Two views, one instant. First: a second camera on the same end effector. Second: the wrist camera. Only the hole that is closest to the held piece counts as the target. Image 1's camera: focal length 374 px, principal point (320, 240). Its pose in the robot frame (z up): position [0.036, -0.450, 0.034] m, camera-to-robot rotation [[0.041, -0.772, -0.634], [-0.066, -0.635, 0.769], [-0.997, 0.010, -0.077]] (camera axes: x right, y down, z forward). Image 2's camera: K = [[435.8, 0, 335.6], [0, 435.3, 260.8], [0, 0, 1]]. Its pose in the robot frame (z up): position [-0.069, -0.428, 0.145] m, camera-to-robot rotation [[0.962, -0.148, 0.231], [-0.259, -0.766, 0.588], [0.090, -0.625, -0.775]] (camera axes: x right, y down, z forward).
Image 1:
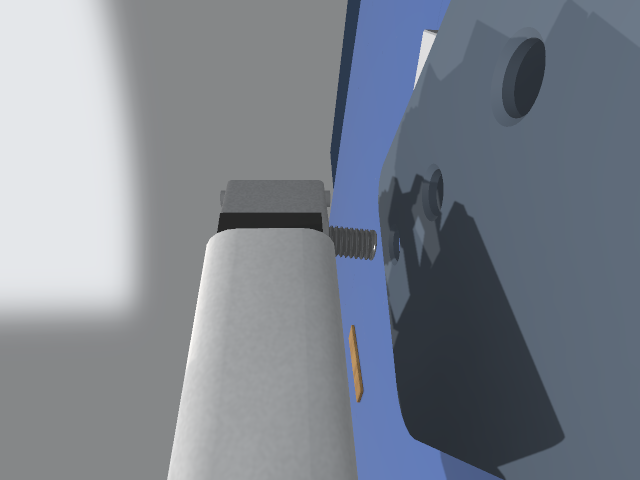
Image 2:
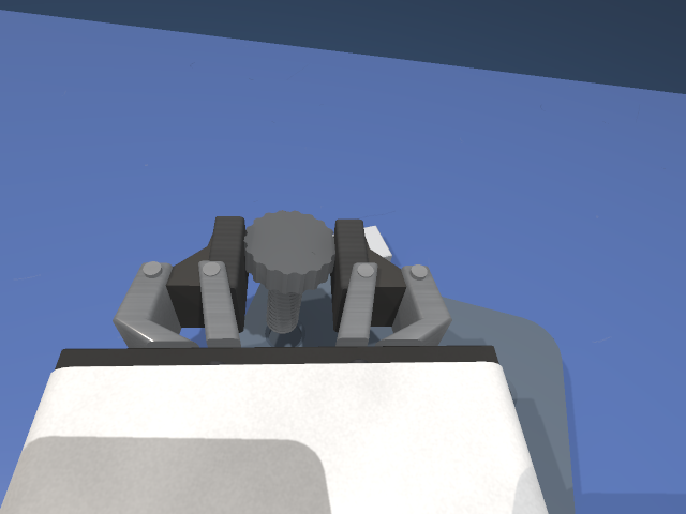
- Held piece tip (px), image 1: (373, 245)
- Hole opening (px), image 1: (394, 244)
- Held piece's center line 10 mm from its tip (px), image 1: (347, 242)
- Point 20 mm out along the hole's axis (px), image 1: (341, 245)
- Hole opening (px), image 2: (285, 332)
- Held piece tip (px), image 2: (282, 321)
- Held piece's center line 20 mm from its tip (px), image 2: (286, 286)
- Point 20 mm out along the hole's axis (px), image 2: (285, 304)
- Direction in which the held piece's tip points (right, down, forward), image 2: [-0.16, 0.69, 0.70]
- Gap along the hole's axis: 7.5 mm
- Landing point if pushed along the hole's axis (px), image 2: (282, 331)
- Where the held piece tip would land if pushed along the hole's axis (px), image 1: (393, 245)

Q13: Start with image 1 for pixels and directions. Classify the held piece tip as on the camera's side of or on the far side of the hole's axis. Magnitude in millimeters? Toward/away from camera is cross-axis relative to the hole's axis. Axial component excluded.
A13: 1.4 mm to the far side

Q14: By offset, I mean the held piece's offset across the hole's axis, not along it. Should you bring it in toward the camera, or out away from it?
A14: In toward the camera

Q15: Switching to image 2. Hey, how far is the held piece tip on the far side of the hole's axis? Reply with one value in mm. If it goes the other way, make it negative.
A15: 0.7
